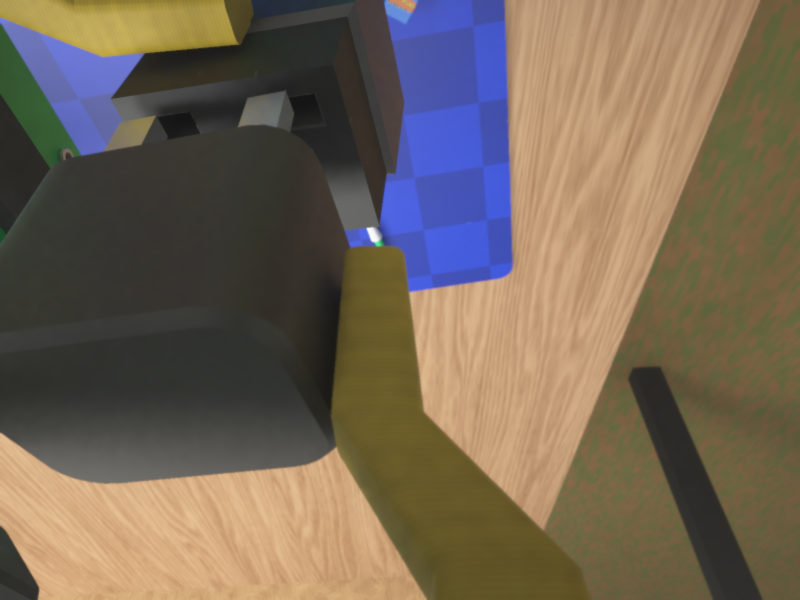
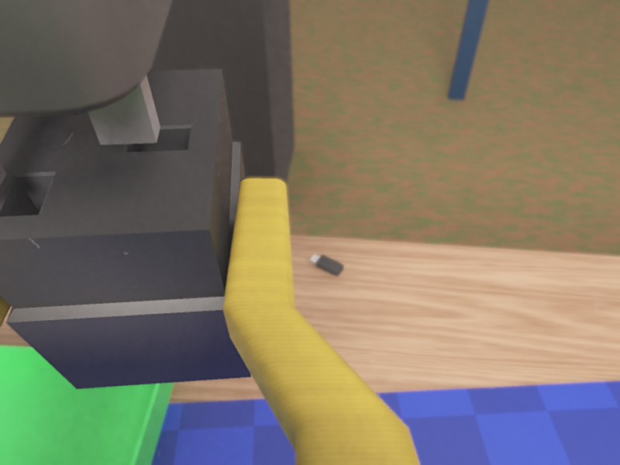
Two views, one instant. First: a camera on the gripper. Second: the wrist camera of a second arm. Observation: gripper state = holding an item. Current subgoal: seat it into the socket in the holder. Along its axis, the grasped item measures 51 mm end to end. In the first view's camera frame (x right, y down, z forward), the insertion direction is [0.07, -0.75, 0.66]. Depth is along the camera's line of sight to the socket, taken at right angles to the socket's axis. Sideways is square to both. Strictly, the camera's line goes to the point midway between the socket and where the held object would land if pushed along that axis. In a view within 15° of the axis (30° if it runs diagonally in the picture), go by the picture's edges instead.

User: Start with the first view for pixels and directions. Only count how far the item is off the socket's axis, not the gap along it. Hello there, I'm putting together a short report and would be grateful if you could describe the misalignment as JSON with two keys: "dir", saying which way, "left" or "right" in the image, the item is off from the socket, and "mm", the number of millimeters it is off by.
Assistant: {"dir": "left", "mm": 4}
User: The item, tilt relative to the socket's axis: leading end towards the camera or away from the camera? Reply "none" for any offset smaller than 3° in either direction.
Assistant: none
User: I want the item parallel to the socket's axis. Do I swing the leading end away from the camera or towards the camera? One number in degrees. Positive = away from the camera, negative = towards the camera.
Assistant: -2
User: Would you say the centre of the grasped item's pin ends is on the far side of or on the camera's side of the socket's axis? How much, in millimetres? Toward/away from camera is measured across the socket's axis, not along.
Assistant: 1 mm to the camera's side
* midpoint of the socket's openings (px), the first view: [255, 168]
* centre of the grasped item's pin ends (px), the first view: [231, 164]
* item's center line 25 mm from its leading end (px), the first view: [198, 265]
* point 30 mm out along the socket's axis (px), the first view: [208, 291]
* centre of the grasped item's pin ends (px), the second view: [80, 140]
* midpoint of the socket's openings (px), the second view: [110, 139]
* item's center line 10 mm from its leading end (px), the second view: [53, 77]
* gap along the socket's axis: 2 mm
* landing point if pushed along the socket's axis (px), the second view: [86, 152]
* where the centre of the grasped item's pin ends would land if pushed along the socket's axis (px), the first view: [234, 156]
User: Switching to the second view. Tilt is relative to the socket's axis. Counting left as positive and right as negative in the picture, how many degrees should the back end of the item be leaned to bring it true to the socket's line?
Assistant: 2°
